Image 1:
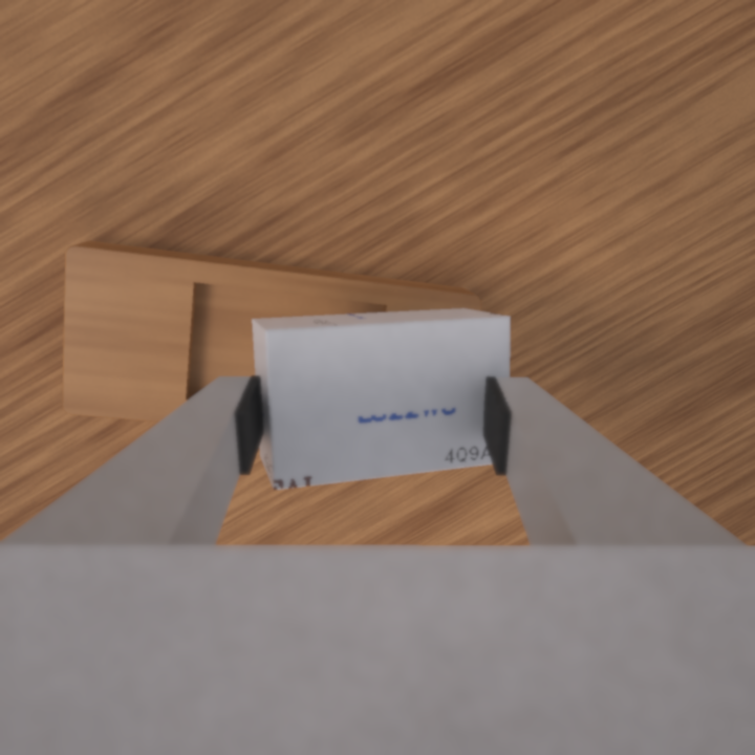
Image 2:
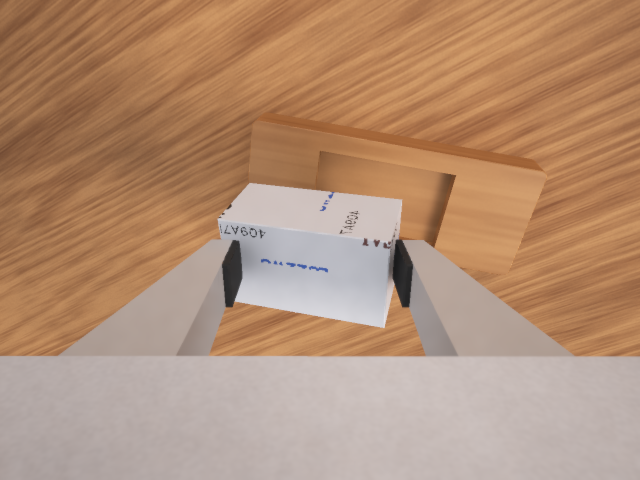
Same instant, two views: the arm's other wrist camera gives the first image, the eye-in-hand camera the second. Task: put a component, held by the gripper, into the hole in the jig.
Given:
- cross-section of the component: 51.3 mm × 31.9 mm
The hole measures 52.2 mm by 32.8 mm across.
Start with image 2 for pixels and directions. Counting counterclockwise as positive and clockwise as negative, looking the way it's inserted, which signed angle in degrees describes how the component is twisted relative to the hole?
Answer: 8°
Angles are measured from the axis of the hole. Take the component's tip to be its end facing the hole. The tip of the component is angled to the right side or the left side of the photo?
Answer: It is angled to the right side.
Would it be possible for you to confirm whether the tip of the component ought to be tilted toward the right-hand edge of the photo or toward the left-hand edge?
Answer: It ought to be tilted toward the left-hand edge.
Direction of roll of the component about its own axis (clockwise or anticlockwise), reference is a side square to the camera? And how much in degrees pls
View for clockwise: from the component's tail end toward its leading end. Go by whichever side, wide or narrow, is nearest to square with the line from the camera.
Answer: 23° anticlockwise
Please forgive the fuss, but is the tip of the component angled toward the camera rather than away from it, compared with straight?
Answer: Yes
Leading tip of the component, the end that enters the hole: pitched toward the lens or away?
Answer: Toward the lens
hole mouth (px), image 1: [286, 352]
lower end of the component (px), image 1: [364, 380]
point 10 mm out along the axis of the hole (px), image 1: [286, 361]
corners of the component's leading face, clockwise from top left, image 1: [252, 318], [463, 308], [463, 434], [260, 455]
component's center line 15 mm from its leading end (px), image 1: [382, 391]
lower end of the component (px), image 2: [324, 231]
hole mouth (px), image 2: [378, 202]
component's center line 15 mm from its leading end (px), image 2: [311, 256]
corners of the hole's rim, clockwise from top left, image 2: [319, 150], [456, 175], [433, 250], [308, 226]
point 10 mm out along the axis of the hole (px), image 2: [378, 212]
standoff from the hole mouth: 29.2 mm
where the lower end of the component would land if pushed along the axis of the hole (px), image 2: [333, 199]
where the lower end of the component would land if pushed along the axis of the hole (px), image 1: [351, 350]
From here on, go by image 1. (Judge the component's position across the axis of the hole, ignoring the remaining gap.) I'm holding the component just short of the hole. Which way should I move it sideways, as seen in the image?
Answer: Left.
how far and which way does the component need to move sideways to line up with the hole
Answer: 18.2 mm left
